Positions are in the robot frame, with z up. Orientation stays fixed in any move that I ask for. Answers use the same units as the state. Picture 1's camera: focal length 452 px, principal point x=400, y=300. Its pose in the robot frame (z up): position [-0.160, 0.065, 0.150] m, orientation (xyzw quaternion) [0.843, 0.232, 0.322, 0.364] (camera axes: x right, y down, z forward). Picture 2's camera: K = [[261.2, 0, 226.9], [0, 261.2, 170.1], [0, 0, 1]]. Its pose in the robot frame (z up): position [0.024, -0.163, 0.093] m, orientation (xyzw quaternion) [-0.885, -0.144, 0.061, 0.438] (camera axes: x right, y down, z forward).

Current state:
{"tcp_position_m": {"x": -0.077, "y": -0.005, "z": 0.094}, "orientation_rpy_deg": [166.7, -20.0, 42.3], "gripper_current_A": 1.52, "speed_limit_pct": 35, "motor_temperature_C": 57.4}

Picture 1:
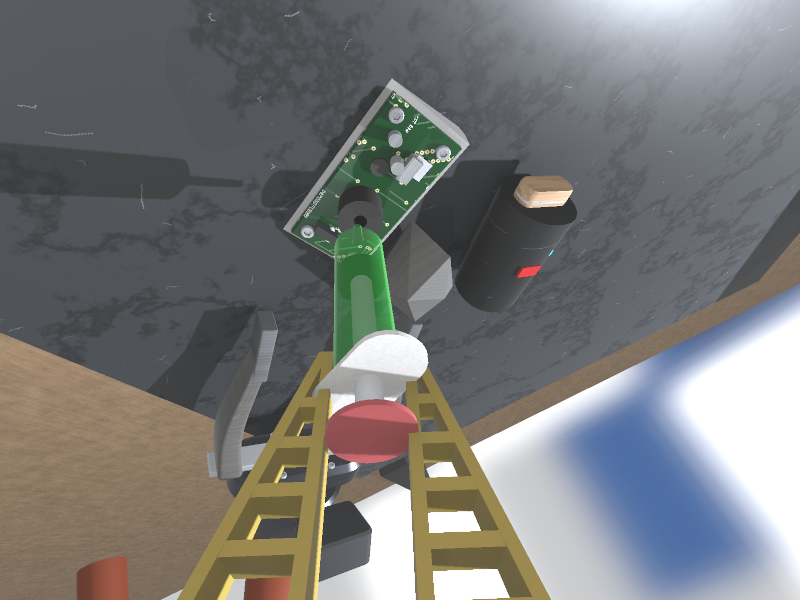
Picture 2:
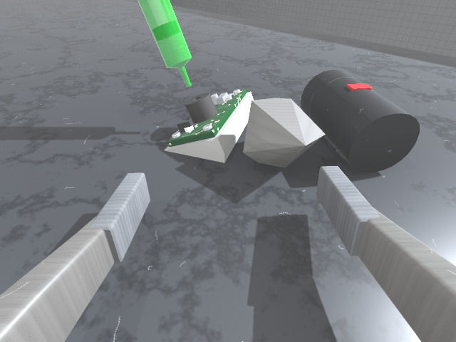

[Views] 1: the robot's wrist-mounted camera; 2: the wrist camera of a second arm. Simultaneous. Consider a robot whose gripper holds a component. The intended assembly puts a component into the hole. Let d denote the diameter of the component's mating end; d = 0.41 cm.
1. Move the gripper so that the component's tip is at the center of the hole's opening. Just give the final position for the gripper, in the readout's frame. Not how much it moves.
{"x": -0.071, "y": -0.006, "z": 0.087}
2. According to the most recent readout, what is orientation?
[166.7, -20.0, 42.3]
